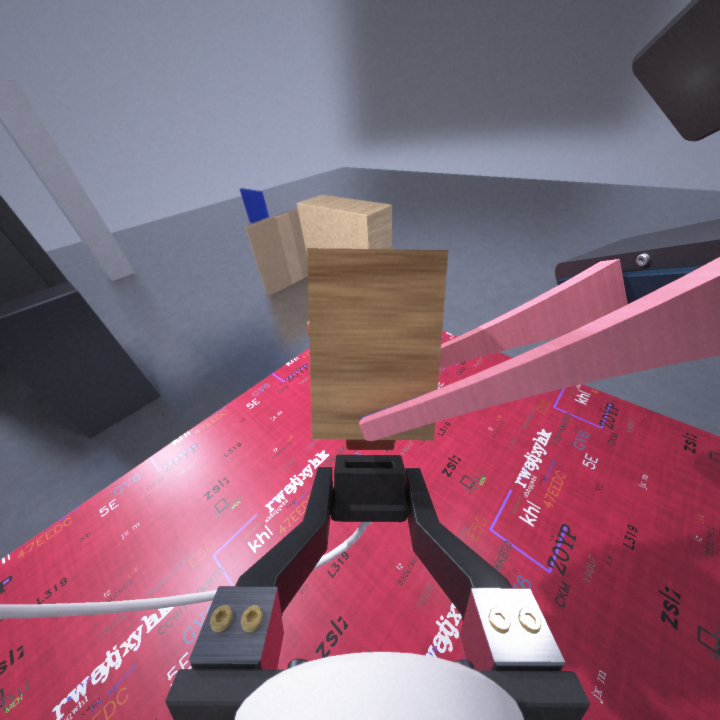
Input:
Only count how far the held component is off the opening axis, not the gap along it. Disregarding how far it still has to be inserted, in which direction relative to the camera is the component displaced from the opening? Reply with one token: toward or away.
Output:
toward
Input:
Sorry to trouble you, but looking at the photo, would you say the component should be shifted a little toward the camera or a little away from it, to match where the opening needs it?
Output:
away
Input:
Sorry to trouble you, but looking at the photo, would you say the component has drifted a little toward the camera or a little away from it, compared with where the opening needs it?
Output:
toward
